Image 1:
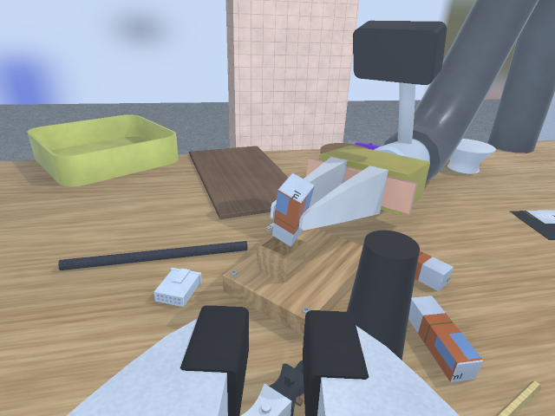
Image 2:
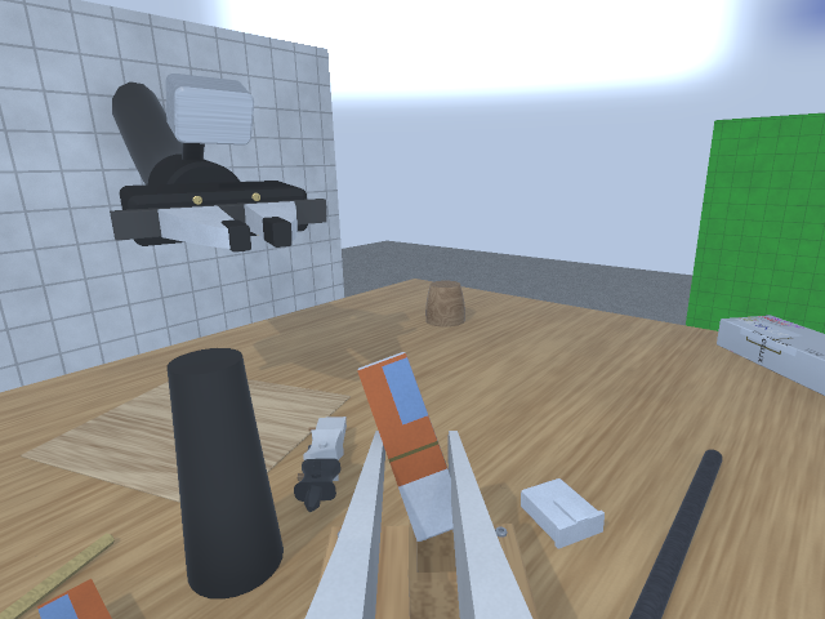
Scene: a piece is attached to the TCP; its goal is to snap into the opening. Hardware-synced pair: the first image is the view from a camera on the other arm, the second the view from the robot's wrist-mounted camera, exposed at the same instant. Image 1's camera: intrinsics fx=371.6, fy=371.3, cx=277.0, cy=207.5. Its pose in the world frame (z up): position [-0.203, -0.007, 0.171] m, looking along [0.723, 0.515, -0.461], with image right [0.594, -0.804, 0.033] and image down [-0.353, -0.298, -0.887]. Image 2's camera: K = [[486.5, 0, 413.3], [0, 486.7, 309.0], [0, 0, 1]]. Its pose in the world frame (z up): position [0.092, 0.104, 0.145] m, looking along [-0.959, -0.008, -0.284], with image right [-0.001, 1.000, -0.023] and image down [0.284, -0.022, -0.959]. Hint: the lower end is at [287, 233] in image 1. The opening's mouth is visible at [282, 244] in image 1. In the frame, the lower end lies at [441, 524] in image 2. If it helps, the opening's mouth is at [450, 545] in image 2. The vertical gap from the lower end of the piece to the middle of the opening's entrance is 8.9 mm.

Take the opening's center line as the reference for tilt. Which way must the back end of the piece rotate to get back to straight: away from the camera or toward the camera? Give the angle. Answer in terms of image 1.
Away from the camera, 29°

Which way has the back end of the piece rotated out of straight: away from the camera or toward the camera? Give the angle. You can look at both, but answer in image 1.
Toward the camera, 29°

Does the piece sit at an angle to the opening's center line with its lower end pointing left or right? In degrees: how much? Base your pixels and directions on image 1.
Left, 4 degrees

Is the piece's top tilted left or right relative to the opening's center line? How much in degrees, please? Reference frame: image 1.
Right, 4 degrees

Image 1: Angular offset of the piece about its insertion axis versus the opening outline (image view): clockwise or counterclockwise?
counterclockwise

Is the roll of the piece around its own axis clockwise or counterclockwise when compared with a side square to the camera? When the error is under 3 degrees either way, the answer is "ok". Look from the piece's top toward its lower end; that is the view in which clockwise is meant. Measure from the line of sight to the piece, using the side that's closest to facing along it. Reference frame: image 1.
Clockwise

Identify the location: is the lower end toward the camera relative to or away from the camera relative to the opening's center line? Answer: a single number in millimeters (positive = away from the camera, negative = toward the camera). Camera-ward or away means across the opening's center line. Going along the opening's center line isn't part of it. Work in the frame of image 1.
0
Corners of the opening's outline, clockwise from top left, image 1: [260, 245], [278, 233], [302, 243], [285, 256]
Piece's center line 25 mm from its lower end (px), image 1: [291, 212]
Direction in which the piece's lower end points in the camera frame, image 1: [-0.08, 0.55, 0.83]
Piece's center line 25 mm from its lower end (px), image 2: [412, 443]
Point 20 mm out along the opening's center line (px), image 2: [450, 488]
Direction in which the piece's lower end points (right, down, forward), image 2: [0.34, 0.93, -0.10]
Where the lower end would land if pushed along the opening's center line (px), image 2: [441, 549]
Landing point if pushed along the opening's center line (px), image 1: [286, 244]

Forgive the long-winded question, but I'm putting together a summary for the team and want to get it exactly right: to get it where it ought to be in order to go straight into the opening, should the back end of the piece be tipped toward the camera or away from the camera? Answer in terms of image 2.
Toward

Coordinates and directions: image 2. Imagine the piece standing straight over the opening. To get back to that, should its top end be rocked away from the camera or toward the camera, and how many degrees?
Toward the camera, 21 degrees.
